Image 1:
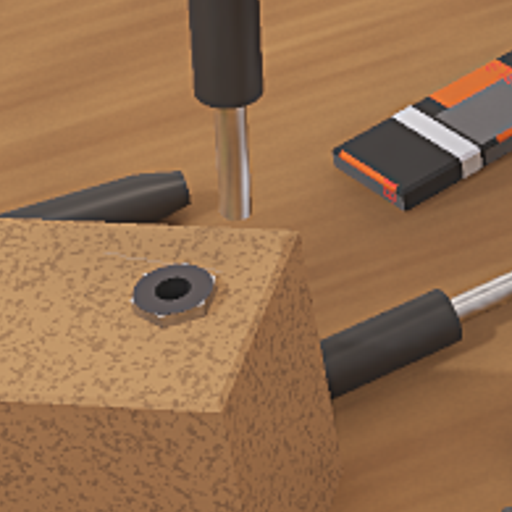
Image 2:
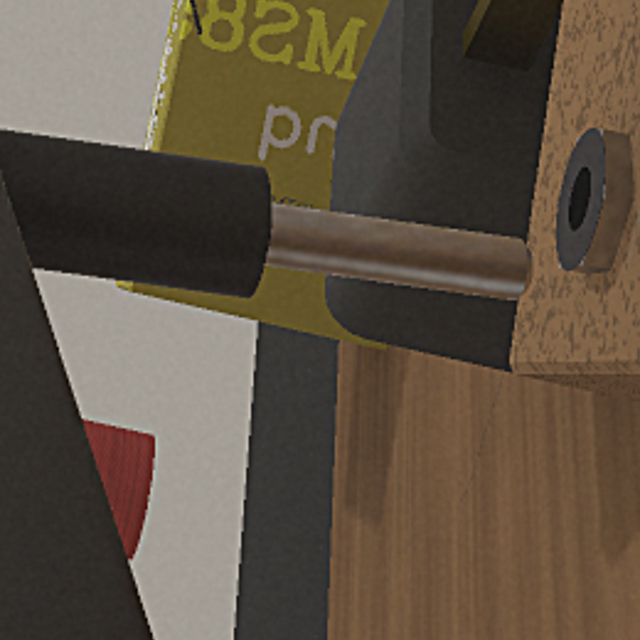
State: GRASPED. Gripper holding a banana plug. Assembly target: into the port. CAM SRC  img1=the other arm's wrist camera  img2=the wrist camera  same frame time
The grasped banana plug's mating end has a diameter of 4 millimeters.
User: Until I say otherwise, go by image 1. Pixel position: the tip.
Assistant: (236, 215)
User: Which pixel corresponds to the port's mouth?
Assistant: (172, 289)
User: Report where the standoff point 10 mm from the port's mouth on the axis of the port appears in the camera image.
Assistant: (158, 225)
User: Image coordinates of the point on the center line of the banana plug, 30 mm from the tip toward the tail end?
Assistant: (223, 4)
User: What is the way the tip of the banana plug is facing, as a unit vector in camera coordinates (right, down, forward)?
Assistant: [-0.04, 0.84, 0.53]
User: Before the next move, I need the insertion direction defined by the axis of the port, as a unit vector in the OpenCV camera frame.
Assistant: [0.07, 0.80, 0.59]
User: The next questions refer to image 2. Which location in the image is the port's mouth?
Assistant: (580, 198)
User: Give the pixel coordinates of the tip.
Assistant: (525, 270)
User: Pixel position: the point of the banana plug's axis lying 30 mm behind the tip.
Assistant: (70, 206)
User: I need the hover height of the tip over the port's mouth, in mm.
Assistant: 5.4 mm
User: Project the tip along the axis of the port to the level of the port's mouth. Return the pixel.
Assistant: (607, 289)
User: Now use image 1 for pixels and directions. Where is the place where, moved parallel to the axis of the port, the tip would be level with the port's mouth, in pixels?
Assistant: (243, 249)
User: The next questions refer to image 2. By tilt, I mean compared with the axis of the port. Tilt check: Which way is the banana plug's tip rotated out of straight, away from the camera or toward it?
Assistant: The tip is rotated 6° away from the camera.
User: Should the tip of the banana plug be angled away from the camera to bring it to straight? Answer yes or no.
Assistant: no
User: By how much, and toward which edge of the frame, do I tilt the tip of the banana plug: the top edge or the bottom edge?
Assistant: 4° toward the bottom edge
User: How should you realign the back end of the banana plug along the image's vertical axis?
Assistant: Tilt it up
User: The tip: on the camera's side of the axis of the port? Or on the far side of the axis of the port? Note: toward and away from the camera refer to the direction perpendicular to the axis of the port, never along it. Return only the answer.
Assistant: camera's side
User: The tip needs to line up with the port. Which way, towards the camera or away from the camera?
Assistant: away
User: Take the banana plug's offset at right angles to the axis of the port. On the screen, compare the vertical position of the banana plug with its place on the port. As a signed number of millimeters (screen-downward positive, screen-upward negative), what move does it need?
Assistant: -5.5 mm
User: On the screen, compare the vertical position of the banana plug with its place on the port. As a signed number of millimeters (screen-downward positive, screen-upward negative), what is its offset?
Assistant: +5.5 mm
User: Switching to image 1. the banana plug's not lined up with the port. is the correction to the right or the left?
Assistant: to the left
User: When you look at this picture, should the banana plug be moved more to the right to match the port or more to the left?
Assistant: left
